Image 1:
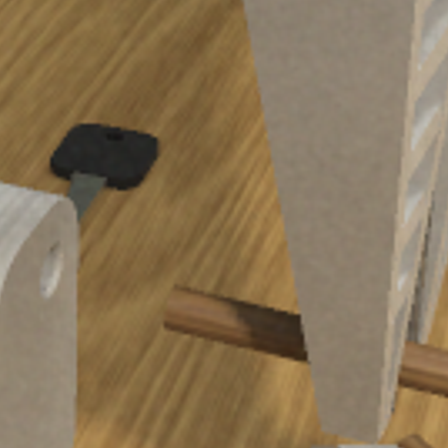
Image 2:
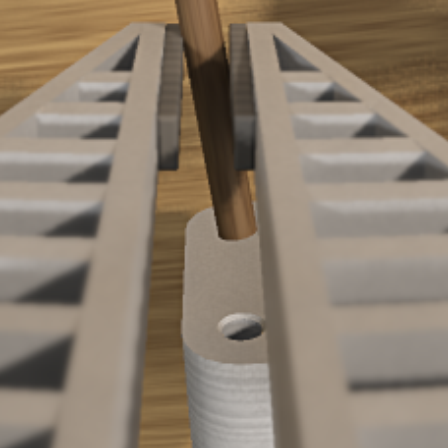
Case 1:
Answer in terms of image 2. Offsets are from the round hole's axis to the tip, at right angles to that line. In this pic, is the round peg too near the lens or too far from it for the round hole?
Too far
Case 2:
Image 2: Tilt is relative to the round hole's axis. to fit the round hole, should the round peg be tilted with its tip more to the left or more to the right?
left
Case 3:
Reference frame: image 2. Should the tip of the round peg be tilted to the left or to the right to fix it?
The tip should be tilted to the left.
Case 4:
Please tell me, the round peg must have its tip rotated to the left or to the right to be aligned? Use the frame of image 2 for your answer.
To the left.
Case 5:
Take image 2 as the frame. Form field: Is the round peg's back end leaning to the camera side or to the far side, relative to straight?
The back end leans 5.0° to the far side.
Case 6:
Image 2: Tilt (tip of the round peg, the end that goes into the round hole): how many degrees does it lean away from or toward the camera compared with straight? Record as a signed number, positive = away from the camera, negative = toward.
-5.0°
